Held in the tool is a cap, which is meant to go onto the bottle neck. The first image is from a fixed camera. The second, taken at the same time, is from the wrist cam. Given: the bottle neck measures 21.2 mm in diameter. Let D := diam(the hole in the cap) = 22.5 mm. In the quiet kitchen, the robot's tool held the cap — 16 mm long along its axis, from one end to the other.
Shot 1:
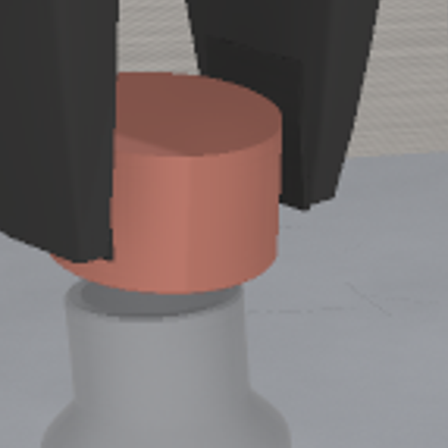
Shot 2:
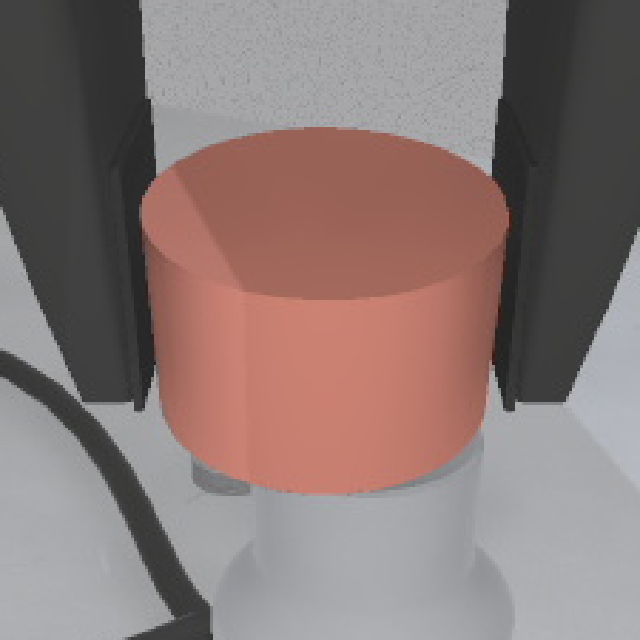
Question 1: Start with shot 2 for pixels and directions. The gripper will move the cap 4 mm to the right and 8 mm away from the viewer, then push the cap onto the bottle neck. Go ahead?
No. Tilt the cap's back end 7.9 degrees away from the viewer, pivoting on its bottom. Then make that move, and guide it straight on.
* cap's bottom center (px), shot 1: [162, 247]
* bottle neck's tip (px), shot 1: [154, 290]
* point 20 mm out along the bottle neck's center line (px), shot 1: [140, 126]
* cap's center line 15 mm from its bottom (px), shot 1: [164, 124]
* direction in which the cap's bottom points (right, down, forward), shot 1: [-0.12, 0.85, 0.51]
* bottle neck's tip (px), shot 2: [366, 432]
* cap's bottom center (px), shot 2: [323, 393]
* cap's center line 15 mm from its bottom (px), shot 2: [324, 222]
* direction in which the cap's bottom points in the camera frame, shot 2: [-0.01, 0.71, 0.70]
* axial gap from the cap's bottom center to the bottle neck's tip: 8 mm
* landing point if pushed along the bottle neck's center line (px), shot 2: [323, 479]
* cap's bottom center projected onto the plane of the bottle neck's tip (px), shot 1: [167, 314]
